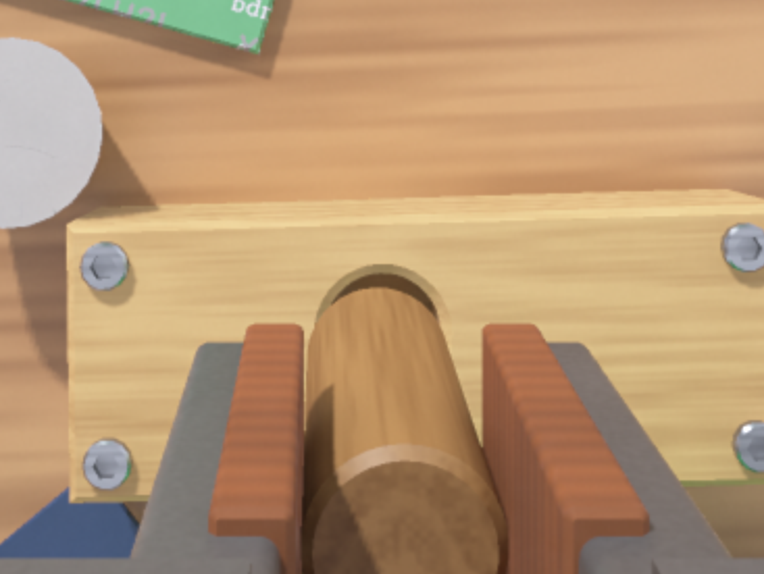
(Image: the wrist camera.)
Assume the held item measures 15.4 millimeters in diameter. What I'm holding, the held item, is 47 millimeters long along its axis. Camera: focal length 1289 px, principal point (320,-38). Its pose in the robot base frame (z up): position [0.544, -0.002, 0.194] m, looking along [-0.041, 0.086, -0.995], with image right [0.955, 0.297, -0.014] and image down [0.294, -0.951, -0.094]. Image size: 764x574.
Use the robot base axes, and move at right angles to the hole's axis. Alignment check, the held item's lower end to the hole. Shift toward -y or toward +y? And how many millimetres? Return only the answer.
-y, 3 mm

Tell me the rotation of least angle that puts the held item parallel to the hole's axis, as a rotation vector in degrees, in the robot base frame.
[-5, -2, 0]

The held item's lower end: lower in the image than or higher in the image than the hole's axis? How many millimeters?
higher, 4 mm

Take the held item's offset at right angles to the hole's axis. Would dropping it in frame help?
Yes

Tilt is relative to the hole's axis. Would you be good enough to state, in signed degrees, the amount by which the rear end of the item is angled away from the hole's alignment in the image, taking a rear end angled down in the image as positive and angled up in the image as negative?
+5°

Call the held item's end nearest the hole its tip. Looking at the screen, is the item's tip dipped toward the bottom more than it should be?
No

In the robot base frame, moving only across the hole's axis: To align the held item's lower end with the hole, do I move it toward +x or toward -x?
+x

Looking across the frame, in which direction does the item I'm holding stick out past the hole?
To the left.

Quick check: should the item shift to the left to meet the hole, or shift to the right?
It should shift to the right.

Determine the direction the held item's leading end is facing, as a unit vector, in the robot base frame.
[-0.04, 0.09, -1.00]

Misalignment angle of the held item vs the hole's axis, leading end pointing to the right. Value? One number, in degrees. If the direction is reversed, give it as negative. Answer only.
-1
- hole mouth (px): (383,334)
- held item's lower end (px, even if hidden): (377,355)
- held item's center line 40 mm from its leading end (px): (399,512)
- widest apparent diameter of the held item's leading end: 124 px
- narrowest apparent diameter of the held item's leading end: 123 px
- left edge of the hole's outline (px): (324,334)
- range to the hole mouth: 18.1 cm
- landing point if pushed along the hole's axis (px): (369,304)
